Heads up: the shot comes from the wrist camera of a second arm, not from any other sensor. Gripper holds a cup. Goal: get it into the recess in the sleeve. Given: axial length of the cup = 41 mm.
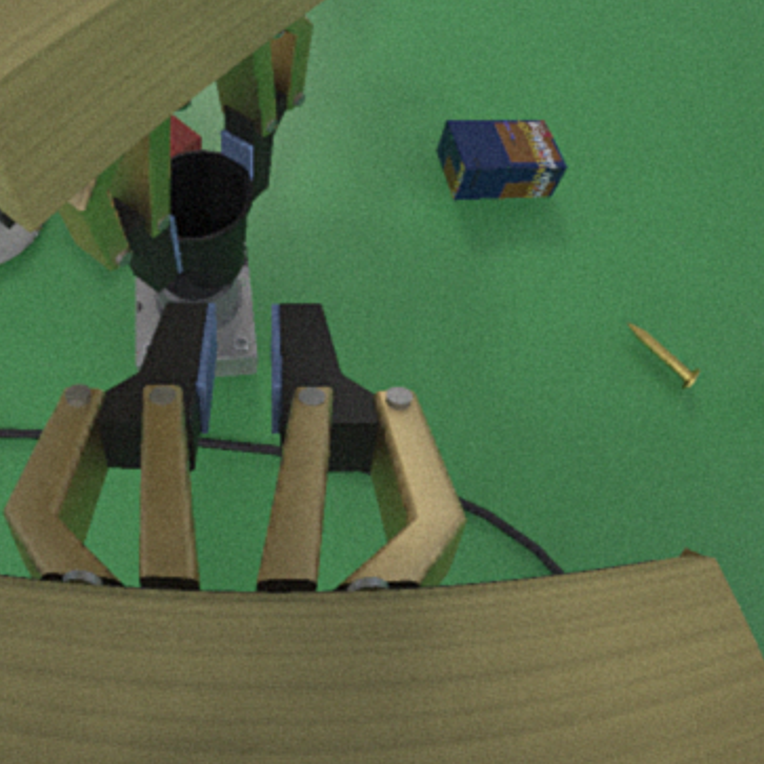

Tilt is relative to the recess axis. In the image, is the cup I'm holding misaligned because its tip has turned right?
Yes
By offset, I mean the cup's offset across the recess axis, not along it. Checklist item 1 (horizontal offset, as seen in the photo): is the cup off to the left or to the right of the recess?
Right
